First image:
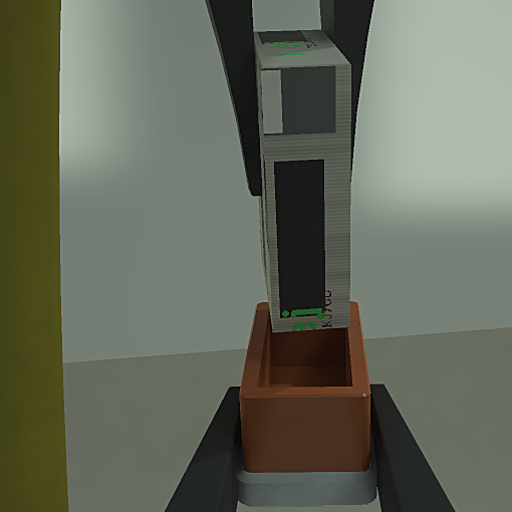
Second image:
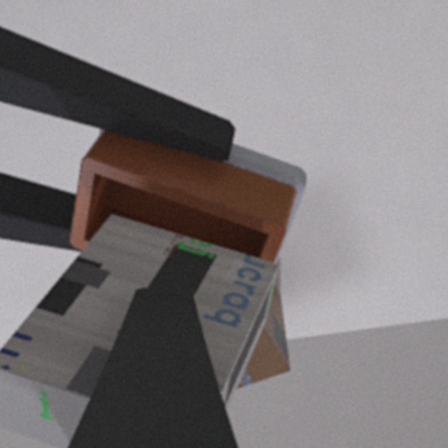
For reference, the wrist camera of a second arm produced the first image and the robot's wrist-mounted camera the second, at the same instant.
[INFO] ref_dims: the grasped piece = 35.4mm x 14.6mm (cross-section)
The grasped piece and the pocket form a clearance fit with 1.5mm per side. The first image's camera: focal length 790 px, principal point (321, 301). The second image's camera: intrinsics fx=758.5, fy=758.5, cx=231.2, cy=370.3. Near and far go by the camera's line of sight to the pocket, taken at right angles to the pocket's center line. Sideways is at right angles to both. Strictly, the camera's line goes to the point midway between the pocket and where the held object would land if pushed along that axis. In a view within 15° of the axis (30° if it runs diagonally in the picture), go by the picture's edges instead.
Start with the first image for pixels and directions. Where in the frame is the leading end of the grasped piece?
(301, 288)

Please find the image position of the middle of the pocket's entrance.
(306, 342)

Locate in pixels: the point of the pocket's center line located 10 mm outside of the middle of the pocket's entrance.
(305, 297)

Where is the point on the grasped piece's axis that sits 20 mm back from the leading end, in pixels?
(299, 197)

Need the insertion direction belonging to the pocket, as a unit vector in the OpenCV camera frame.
[0.01, 0.93, 0.38]

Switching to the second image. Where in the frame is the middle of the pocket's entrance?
(173, 237)

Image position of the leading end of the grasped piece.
(190, 268)

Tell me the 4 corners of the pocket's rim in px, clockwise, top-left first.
(94, 172), (269, 234), (246, 296), (83, 239)

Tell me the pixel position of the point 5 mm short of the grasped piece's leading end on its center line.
(182, 281)

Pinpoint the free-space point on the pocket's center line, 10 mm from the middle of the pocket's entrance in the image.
(161, 263)

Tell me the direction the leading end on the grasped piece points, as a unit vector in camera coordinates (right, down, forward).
[0.28, -0.63, 0.72]

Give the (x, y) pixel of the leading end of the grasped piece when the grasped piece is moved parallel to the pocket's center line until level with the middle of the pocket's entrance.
(200, 243)

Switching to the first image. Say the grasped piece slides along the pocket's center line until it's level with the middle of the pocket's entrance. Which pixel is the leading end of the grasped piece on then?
(302, 330)

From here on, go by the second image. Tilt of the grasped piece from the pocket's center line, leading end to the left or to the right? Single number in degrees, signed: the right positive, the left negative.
5

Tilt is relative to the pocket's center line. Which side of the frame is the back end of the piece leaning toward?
Left

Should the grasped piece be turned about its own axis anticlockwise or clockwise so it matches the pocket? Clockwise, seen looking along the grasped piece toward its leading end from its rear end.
clockwise

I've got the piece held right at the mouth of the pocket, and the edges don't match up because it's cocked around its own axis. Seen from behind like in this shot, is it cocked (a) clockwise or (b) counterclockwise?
b
